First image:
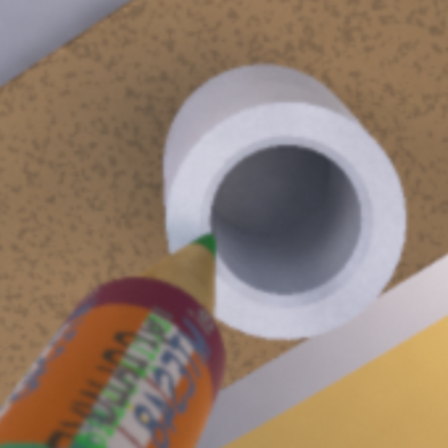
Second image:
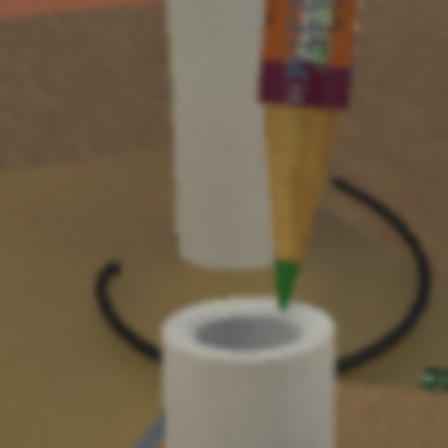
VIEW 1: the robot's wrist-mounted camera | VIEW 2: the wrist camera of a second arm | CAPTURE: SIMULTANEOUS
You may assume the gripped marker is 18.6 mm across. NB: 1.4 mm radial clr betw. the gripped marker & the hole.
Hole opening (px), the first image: (287, 223)
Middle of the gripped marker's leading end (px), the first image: (208, 239)
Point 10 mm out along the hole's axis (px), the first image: (294, 241)
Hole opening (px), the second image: (248, 327)
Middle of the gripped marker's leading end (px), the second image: (282, 309)
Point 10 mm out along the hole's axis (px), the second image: (247, 279)
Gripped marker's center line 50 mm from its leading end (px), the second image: (307, 58)
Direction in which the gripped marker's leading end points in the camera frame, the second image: [-0.09, 0.99, 0.09]
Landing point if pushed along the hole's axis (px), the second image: (282, 311)
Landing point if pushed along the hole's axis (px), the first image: (208, 238)

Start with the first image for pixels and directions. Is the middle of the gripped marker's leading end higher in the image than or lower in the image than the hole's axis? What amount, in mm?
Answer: Lower, 3 mm

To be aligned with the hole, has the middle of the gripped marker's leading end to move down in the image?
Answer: No

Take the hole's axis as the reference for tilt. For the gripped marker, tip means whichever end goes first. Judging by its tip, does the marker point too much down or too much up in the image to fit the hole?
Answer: up

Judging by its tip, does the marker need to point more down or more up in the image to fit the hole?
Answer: down

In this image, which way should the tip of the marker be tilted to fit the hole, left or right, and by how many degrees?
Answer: Left, 12 degrees

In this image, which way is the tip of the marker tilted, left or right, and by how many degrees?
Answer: Right, 12 degrees

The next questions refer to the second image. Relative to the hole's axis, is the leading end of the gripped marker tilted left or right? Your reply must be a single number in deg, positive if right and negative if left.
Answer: -7

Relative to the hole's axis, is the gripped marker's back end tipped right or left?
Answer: Right

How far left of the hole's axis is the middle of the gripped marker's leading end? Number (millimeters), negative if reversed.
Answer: -7
